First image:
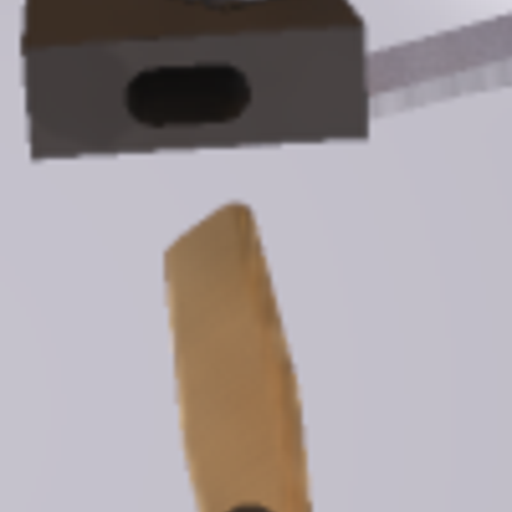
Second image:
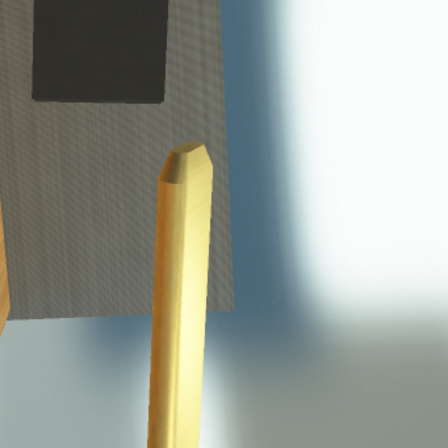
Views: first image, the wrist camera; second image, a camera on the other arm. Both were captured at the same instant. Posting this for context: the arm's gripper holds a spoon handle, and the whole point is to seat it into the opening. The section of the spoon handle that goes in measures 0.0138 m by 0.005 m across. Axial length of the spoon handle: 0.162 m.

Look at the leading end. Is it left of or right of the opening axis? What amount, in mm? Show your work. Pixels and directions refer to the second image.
Leading end at [187, 147], opening at [90, 72]
Gap along the axis ≈ 11.3 mm
Pushed straight in, it lands at [190, 75]
Its miss has a component of 100.5 px right
Scale that way ≈ 6.48 px/mm
Offset = 100.5 / 6.48 = 15.5 mm
So: right, 15.5 mm
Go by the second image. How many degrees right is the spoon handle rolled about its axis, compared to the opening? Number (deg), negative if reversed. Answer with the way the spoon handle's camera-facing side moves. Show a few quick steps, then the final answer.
Across its leading end, its midline runs from [178, 145] to [196, 148]
Matched to the opening, that would run from [177, 147] to [196, 147]
So it's rolled about 34° left
So: -34
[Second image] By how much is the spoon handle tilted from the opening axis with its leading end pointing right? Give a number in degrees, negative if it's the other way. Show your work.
Leading end at [187, 147]
30 mm back along its center line: [179, 327]
If it were straight, that would be at [178, 328]
The difference has a component of 0.7 px right
At about 6.22 px/mm, that's 0.7 / 6.22 = 0.1 mm
Its tail end leans asin(0.1 / 30) = 0° that way
So: 0
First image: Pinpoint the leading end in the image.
[206, 230]
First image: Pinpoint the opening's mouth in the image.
[187, 95]
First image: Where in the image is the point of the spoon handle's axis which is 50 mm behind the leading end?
[233, 378]
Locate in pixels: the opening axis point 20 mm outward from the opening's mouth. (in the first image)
[197, 134]
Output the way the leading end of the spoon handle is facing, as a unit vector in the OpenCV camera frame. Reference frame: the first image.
[0.12, -0.41, 0.91]
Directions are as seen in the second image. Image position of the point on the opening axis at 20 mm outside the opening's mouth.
[86, 197]
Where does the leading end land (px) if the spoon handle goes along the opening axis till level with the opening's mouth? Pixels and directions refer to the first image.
[201, 204]
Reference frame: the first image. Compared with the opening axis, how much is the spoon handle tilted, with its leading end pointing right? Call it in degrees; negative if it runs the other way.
1
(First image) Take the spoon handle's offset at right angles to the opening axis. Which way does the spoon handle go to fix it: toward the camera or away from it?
Toward the camera, 15.4 mm.
